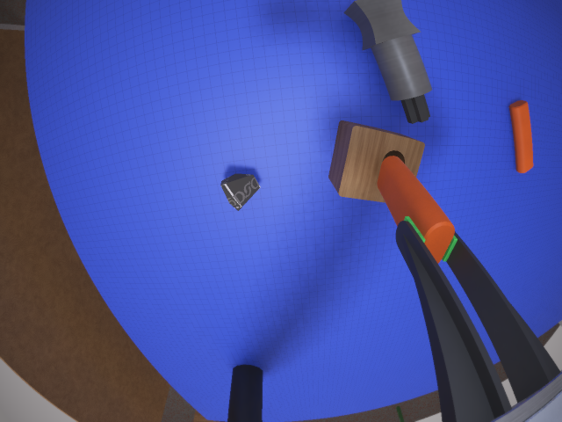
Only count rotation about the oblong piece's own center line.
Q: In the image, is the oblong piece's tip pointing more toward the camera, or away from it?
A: Away
